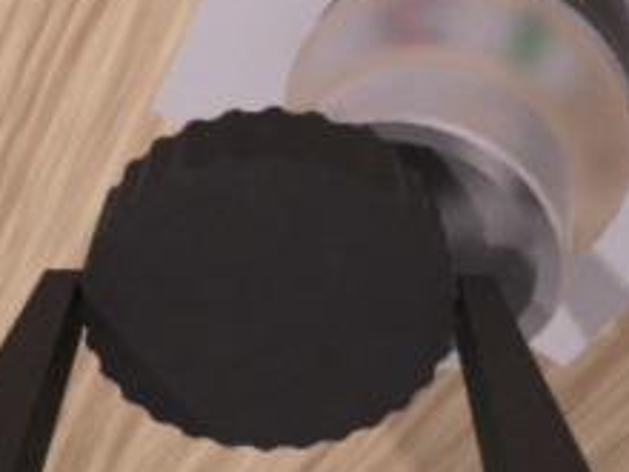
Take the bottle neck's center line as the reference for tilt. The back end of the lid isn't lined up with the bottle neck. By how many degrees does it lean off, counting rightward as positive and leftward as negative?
+18°
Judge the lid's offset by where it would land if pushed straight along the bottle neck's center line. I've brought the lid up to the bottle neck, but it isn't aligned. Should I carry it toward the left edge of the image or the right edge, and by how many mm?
The right edge, 17 mm
